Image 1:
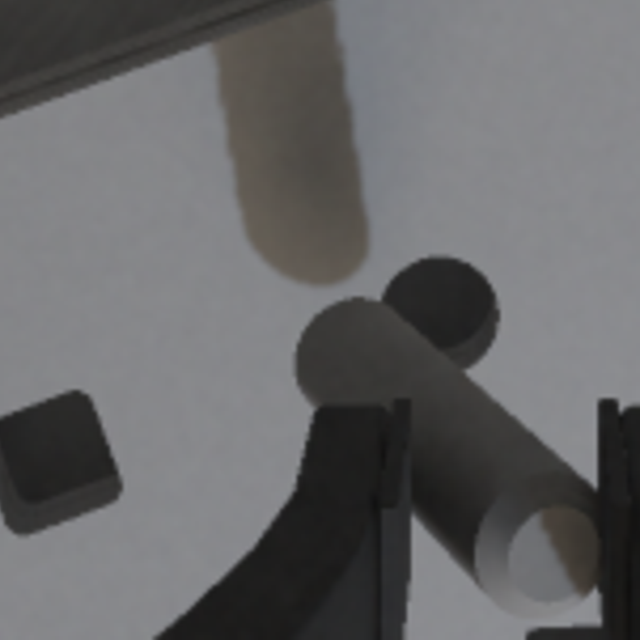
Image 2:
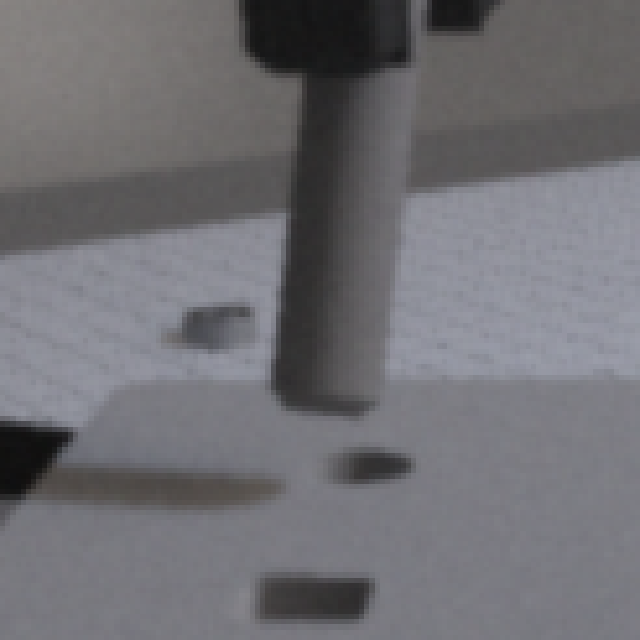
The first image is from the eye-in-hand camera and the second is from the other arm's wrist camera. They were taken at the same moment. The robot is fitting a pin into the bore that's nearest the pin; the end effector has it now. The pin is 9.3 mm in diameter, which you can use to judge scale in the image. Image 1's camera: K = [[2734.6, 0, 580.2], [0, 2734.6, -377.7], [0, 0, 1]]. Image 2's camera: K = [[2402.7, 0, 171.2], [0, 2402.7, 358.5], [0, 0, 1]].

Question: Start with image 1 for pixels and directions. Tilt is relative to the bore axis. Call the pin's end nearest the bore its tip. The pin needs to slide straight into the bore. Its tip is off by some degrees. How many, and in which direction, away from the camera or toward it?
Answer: 2.9 degrees, toward the camera.
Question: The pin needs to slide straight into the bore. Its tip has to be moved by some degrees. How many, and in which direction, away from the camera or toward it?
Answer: 2.9 degrees, away from the camera.
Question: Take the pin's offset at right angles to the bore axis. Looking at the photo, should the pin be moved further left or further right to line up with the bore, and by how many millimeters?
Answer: Further right, 7 mm
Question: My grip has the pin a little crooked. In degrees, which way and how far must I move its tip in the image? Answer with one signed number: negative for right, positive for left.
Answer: -16.2°
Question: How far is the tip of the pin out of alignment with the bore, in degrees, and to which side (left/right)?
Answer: 16.2 degrees, left
